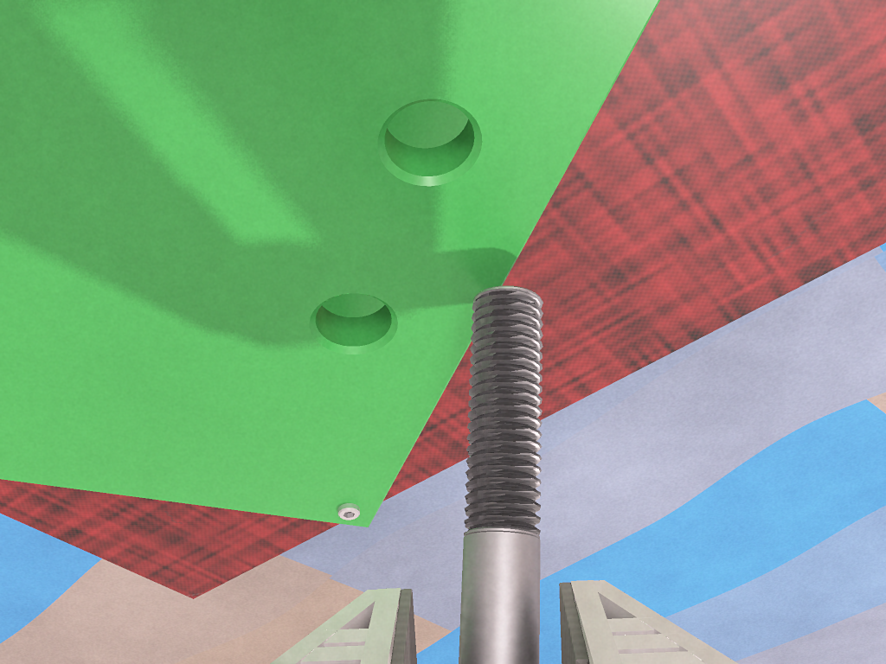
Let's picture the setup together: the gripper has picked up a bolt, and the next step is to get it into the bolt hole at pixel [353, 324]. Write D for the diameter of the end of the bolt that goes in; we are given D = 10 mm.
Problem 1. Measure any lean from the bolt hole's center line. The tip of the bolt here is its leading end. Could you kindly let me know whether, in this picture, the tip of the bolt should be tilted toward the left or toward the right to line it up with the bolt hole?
The tip should be tilted toward the left.
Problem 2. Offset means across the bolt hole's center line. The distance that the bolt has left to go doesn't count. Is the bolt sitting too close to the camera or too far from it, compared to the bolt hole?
Too close
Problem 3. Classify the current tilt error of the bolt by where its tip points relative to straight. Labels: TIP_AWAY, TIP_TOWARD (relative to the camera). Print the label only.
TIP_TOWARD
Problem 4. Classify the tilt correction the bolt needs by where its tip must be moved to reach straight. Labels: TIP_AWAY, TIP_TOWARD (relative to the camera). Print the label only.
TIP_AWAY
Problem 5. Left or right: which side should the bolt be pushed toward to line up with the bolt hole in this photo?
left
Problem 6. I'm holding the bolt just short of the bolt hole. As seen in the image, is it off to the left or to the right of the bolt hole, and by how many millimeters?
To the right, 22.4 mm
